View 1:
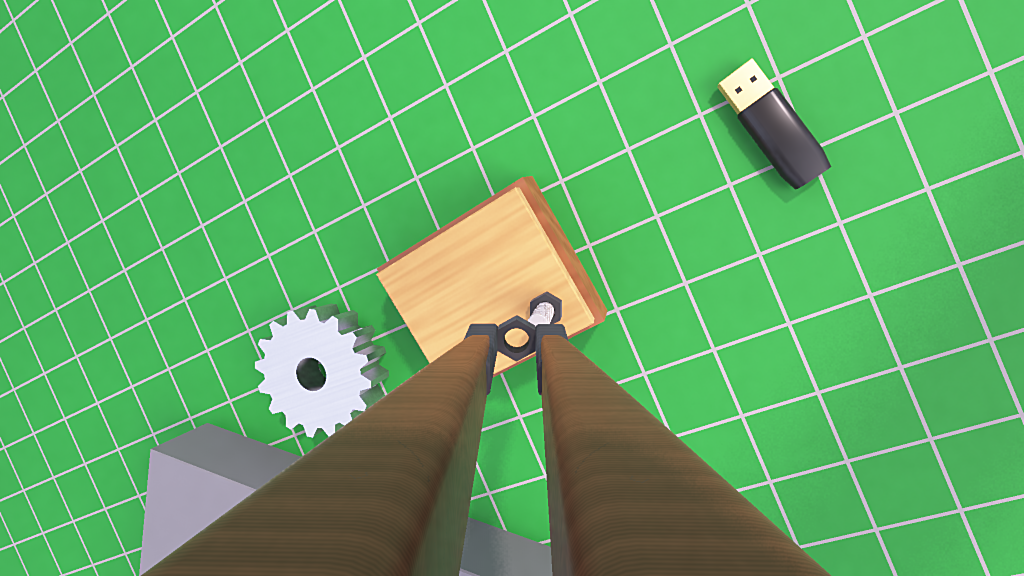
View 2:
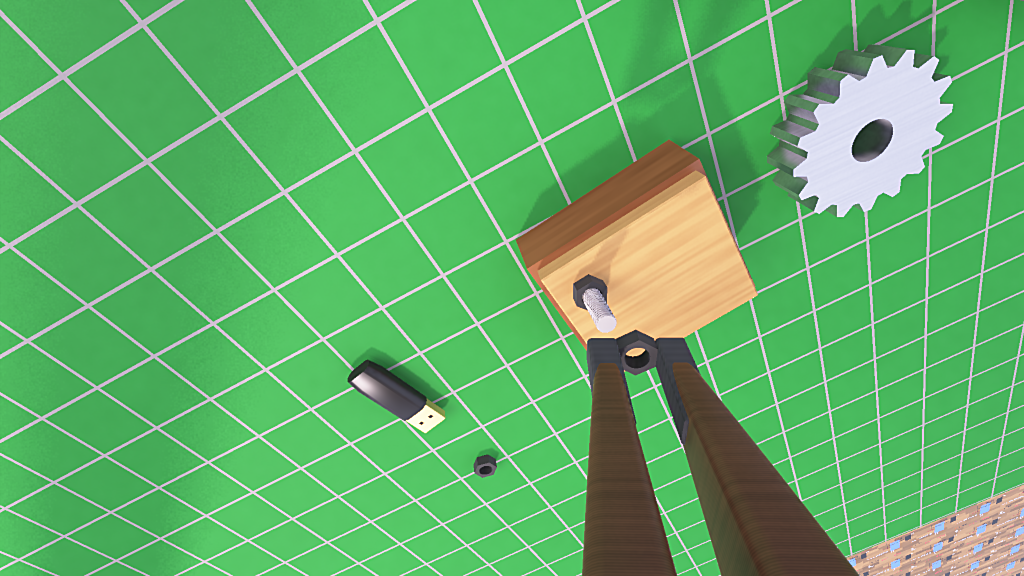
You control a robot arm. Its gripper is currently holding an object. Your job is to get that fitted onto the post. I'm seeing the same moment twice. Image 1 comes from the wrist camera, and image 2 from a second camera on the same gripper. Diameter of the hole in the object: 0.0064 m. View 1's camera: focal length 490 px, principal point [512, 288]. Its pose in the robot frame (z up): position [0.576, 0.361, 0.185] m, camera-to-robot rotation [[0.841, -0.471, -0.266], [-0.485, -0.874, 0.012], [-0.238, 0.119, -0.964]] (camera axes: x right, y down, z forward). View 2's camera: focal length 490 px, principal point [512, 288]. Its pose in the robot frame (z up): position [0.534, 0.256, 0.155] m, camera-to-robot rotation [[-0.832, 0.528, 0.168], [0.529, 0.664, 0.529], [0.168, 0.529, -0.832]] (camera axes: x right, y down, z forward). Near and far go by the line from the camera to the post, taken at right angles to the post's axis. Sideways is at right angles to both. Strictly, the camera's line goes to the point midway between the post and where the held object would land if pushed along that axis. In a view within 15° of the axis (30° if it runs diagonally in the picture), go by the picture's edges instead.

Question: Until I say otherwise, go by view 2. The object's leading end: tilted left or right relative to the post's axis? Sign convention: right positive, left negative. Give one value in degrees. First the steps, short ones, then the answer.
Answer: Leading end at [633, 346]
10 mm back along its center line: [640, 370]
If it were straight, that would be at [647, 370]
The difference has a component of 6.4 px left
At about 4.15 px/mm, that's 6.4 / 4.15 = 1.5 mm
Its tail end leans asin(1.5 / 10) = 9° that way, so its leading end points right
So: 9
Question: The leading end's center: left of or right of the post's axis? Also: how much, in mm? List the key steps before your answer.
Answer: Leading end at [633, 346], post at [606, 324]
Gap along the axis ≈ 11.5 mm
Pushed straight on, it lands at [619, 322]
Its miss has a component of 12.0 px right
Scale that way ≈ 3.59 px/mm
Offset = 12.0 / 3.59 = 3.3 mm
So: 3.3 mm right
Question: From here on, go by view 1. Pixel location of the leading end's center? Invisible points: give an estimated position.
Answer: [516, 335]
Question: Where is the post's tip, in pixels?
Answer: [537, 324]
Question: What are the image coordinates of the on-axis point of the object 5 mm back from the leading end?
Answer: [516, 340]
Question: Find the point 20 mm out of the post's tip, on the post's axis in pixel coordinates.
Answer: [525, 345]
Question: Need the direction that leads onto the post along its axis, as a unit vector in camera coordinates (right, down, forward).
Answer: [0.20, -0.19, 0.96]
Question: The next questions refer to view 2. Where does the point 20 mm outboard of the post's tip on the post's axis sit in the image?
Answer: [630, 368]
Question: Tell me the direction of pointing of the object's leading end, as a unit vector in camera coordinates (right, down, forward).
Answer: [0.05, -0.49, 0.87]
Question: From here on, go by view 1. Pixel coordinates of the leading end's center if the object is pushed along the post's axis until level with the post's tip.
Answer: [524, 323]
